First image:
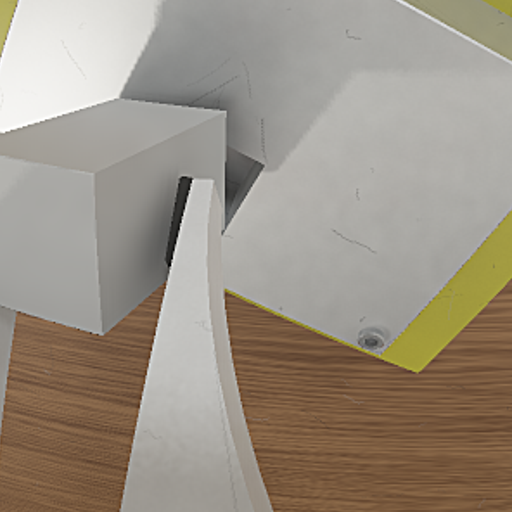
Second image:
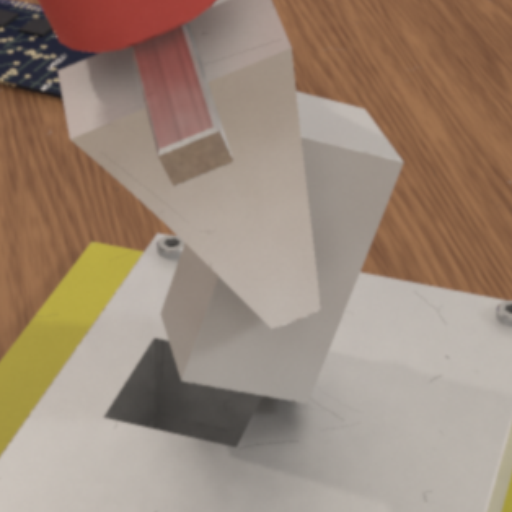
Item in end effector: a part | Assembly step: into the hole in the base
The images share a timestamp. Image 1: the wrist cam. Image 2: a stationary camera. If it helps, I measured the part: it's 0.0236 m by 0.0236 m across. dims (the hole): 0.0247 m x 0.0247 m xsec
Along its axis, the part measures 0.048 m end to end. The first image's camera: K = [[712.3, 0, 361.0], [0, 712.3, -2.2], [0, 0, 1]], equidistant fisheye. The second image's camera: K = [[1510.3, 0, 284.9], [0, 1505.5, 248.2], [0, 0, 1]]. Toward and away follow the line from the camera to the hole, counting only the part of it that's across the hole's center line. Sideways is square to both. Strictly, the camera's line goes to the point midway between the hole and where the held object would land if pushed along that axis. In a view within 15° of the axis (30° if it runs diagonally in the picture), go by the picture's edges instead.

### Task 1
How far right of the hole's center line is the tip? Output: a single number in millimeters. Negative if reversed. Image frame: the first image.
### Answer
-5

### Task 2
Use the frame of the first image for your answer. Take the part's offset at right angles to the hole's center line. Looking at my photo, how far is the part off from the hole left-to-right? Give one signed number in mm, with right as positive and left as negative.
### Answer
-5 mm

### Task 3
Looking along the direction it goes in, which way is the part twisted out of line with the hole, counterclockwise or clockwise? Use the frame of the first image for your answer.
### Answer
It's twisted 29° counterclockwise out of line.

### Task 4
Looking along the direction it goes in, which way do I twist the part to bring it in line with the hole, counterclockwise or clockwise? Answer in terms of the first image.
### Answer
Twist it 29° clockwise.

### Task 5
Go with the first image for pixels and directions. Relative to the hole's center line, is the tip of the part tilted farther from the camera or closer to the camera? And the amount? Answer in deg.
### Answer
14° farther

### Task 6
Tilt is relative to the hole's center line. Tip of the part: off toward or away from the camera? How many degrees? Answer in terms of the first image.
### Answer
Away, 14°

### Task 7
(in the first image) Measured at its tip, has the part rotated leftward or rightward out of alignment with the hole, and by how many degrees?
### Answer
Rightward, 15°

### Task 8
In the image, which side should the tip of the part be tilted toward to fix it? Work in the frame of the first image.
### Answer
Left

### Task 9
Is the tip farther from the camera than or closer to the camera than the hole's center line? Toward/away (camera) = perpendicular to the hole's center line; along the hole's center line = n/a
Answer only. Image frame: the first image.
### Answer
closer

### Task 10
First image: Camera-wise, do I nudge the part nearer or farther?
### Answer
farther

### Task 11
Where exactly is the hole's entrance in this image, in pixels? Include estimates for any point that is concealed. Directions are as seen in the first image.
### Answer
[187, 178]

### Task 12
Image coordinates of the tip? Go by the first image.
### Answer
[169, 163]

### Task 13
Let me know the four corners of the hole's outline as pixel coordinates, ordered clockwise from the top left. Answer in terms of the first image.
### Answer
[155, 106], [265, 165], [218, 242], [117, 189]

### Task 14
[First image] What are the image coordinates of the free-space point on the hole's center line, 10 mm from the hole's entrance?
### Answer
[173, 207]

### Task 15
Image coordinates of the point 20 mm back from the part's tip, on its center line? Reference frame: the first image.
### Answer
[120, 189]

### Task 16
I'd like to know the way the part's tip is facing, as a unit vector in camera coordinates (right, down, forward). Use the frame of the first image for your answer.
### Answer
[0.18, -0.02, 0.98]

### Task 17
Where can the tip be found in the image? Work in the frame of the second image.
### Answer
[231, 358]

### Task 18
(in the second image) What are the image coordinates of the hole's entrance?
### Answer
[193, 390]

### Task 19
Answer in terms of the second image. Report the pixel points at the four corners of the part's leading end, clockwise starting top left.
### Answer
[160, 314], [278, 337], [307, 404], [180, 381]

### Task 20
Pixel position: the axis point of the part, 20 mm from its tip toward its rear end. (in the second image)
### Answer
[267, 262]

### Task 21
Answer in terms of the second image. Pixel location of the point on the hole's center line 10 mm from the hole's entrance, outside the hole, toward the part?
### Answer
[192, 346]

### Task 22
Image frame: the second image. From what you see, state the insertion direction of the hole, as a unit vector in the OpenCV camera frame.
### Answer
[-0.03, 0.83, 0.55]

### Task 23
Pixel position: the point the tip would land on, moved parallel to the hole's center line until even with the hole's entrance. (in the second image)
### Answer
[231, 381]

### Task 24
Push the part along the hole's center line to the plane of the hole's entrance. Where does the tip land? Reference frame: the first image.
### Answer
[177, 148]
